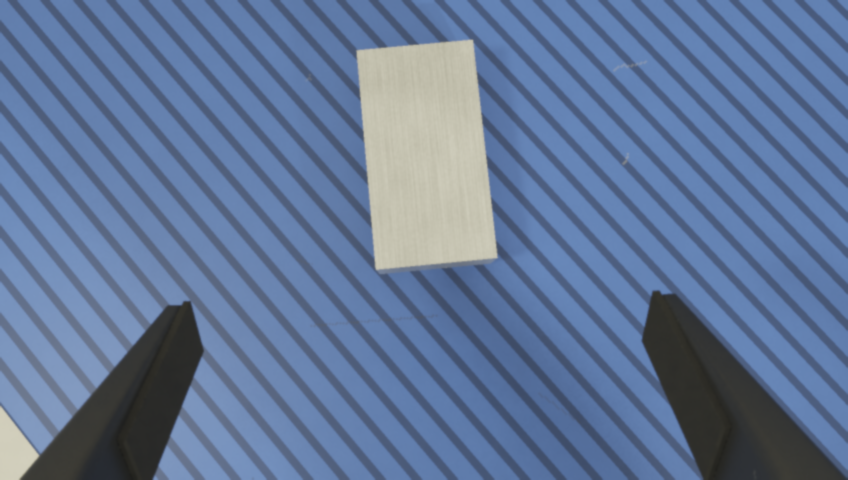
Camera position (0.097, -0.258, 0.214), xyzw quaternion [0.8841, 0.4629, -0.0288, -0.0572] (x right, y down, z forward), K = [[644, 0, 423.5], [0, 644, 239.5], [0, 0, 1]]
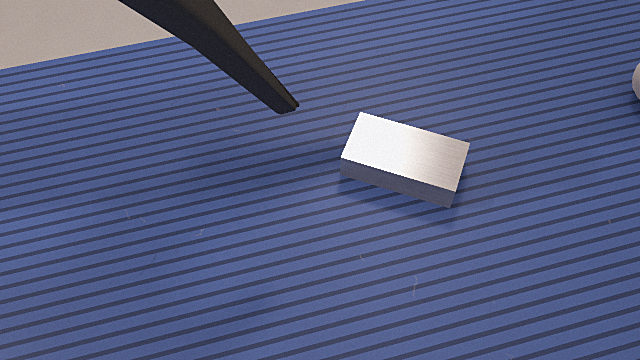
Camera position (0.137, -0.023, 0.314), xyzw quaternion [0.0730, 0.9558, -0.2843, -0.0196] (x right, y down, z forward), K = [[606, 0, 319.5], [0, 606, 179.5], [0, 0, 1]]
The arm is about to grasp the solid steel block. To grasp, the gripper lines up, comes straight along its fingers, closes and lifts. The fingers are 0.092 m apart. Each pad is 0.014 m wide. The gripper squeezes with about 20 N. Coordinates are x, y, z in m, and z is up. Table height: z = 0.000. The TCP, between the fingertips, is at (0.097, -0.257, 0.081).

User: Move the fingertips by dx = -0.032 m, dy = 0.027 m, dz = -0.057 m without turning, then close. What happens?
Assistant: The fingers miss it, and close on air.

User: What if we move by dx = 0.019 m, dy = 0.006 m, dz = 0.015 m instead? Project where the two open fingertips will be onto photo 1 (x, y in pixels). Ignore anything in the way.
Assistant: (251, 394) and (763, 382)

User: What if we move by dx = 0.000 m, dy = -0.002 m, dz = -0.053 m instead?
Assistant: (255, 329) and (576, 322)

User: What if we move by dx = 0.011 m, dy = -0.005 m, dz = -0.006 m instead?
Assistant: (214, 383) and (647, 373)

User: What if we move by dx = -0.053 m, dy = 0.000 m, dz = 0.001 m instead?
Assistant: (65, 120) and (497, 111)
